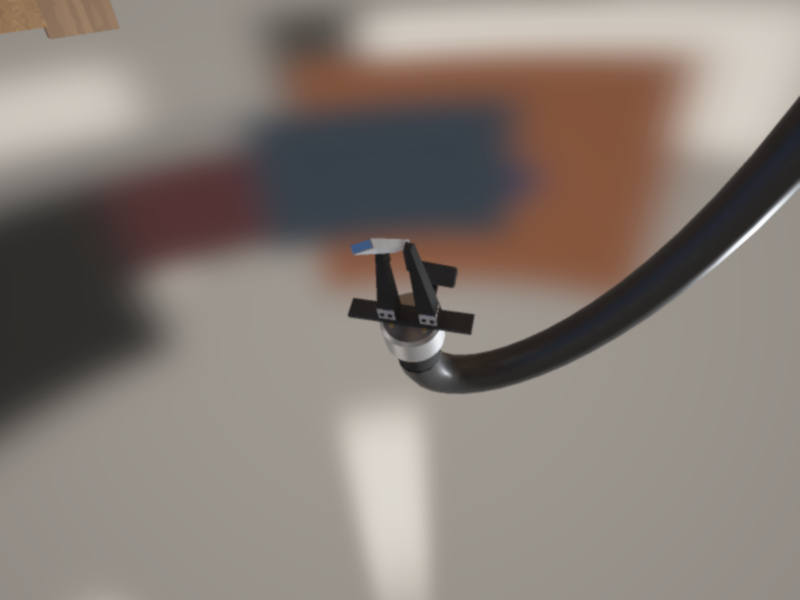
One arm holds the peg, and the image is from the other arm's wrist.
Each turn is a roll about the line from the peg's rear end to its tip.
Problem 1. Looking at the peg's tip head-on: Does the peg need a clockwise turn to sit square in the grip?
Yes
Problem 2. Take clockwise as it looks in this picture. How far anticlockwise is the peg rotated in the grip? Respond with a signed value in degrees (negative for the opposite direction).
23.3
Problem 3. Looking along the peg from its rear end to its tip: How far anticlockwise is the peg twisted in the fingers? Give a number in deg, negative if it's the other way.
-23.3
